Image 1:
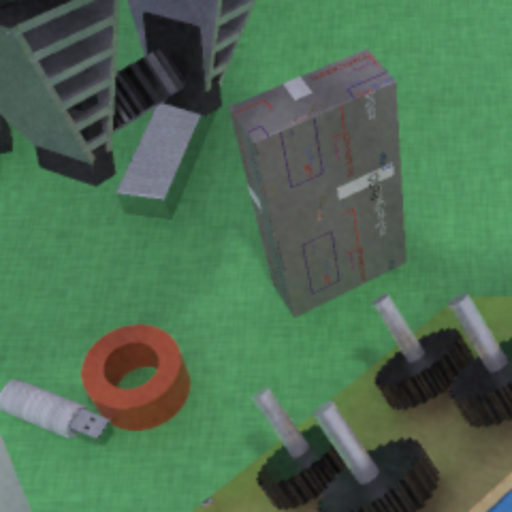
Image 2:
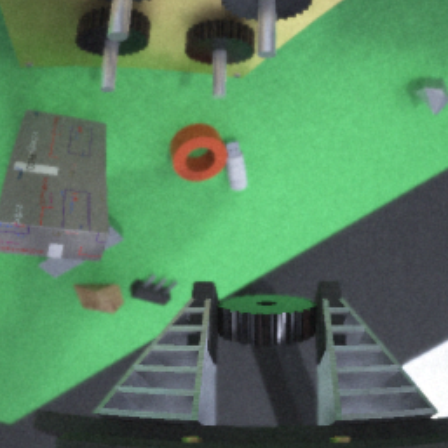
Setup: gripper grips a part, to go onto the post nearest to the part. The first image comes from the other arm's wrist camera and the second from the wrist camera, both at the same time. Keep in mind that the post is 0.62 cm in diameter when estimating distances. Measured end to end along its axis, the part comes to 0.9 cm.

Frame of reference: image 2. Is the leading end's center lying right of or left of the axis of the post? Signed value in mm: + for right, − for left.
0.0

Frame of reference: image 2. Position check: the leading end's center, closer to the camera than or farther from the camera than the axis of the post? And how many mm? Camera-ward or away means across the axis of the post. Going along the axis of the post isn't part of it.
Closer, 0.2 mm
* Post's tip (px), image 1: (322, 408)
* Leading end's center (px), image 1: (129, 122)
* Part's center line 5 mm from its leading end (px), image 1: (115, 103)
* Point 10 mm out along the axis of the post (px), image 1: (301, 376)
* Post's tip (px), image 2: (266, 54)
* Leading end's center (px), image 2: (266, 303)
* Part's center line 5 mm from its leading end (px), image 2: (266, 318)
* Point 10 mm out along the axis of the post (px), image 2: (266, 81)
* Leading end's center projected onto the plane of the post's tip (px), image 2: (266, 54)
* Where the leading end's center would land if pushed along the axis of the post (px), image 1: (323, 408)
